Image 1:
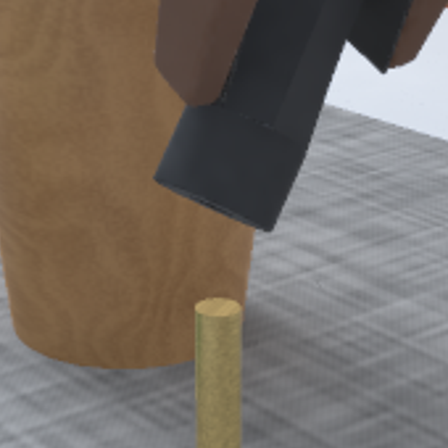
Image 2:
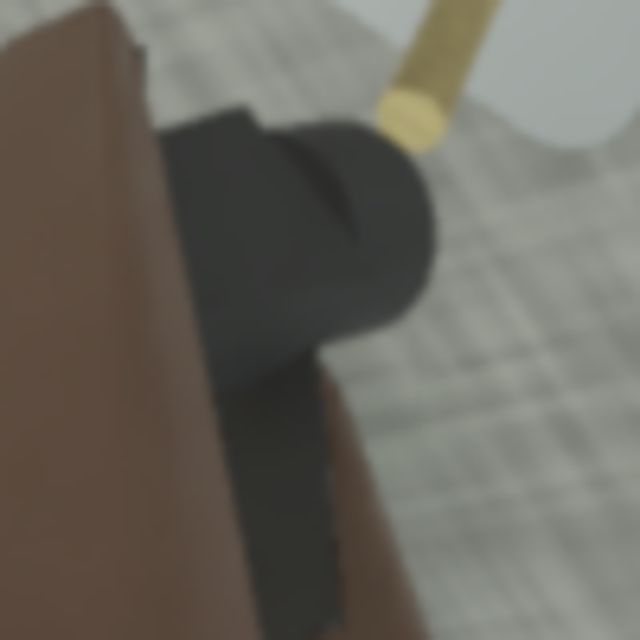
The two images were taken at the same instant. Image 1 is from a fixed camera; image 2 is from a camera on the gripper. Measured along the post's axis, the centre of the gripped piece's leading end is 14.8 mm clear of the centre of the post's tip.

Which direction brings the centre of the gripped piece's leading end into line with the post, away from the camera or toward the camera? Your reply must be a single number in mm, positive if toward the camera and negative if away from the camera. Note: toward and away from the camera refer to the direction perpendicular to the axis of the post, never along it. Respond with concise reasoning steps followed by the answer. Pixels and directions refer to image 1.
Image 1: leading end at [211, 206], post at [217, 307]
Image 2: leading end at [348, 225], post at [410, 120]
Let g be the gap along the axis, d the offset away from image 1's camera, and s the offset to the right in image 1
s ≈ -0.9 mm
In image 1 it looks 14.1 mm out along the axis: 0.92 g + 0.4 d = 14.1
In image 2 it looks -1.1 mm across the axis (right is positive): -0.98 d - 0.21 s = -1.1
Solving: g = 14.8 mm, d = 1.3 mm
=> 1.3

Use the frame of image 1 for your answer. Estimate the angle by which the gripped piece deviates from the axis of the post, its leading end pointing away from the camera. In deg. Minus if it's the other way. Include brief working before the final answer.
If it were straight, the gripped piece would be seen about 70° from end-on
It's seen about 93° from end-on
Its tail end leans 93 - 70 = 23° away from the camera, so its leading end points toward the camera
=> -23

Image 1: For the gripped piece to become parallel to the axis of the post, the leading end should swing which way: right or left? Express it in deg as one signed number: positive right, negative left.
24
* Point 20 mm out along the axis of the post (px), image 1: [217, 174]
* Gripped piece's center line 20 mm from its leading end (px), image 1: [269, 78]
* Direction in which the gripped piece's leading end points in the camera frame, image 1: [-0.42, 0.91, -0.09]
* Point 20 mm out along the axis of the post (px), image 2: [346, 261]
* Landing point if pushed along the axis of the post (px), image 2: [395, 123]
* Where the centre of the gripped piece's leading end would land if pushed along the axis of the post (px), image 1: [212, 303]

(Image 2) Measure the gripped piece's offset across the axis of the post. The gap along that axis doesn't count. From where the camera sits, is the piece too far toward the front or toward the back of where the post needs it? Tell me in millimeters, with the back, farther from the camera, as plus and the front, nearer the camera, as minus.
+1.1 mm

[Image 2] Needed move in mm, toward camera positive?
1.1 mm
